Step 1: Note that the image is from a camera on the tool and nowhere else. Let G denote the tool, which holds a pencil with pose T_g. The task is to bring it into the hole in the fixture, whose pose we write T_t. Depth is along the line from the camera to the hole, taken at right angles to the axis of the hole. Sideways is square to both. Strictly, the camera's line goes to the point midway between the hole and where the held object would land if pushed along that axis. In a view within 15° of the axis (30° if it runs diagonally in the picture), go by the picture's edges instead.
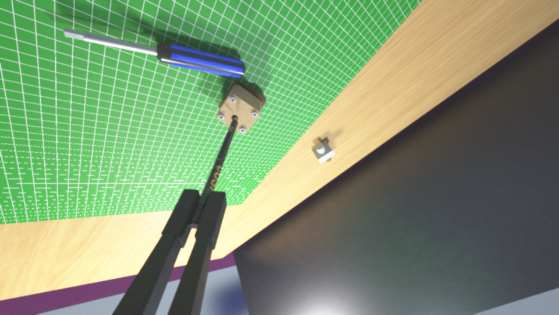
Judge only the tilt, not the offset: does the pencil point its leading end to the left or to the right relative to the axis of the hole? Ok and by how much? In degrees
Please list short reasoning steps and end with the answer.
Leading end at (236, 117)
50 mm back along its center line: (226, 143)
If it were straight, that would be at (228, 142)
The difference has a component of 1.2 px to the left
At about 1.16 px/mm, that's 1.2 / 1.16 = 1.0 mm
Its tail end leans asin(1.0 / 50) = 1° that way, so its leading end points to the right
So: right, 1 deg
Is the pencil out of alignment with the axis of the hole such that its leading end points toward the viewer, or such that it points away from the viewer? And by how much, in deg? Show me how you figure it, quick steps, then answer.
If it were straight, the pencil would be seen about 28° from end-on
It's seen about 30° from end-on
Its tail end leans 30 - 28 = 2° away from the viewer, so its leading end points toward the viewer
So: toward, 2 deg
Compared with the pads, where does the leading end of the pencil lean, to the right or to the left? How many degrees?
0 deg
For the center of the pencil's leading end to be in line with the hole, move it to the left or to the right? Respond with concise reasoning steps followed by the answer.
Leading end at (236, 117), hole at (234, 118)
Gap along the axis ≈ 2.2 mm
Pushed straight in, it lands at (237, 116)
Its miss has a component of 1.6 px to the right
Scale that way ≈ 0.95 px/mm
Offset = 1.6 / 0.95 = 1.7 mm
So: left
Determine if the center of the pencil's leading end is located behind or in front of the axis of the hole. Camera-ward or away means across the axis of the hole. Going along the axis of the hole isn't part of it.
in front
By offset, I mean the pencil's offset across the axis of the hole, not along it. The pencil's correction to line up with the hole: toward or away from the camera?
Away
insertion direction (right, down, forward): [-0.01, -0.60, 0.80]
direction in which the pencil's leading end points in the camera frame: [0.02, -0.62, 0.79]
